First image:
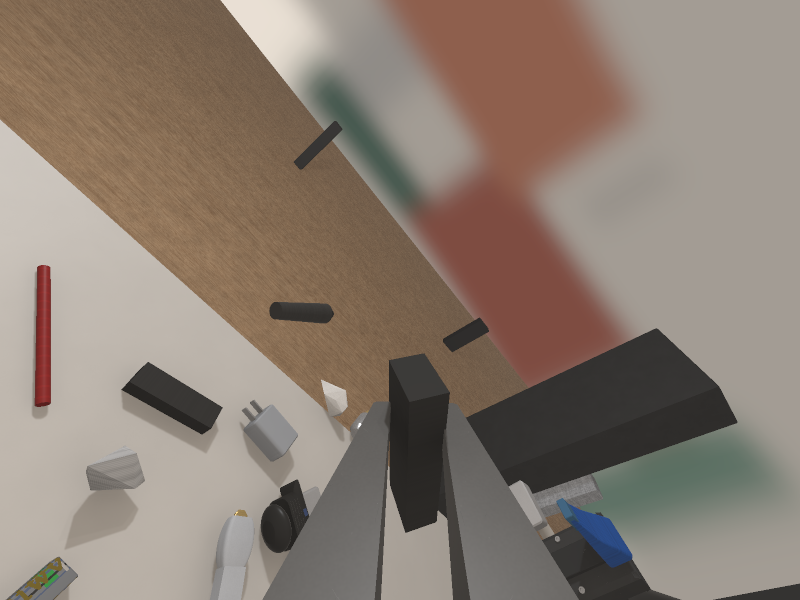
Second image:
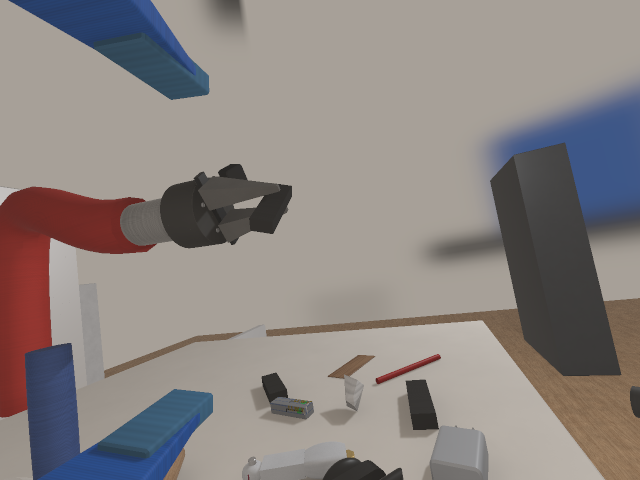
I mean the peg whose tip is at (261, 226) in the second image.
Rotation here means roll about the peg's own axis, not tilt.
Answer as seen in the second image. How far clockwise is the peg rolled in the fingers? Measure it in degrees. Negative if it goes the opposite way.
20
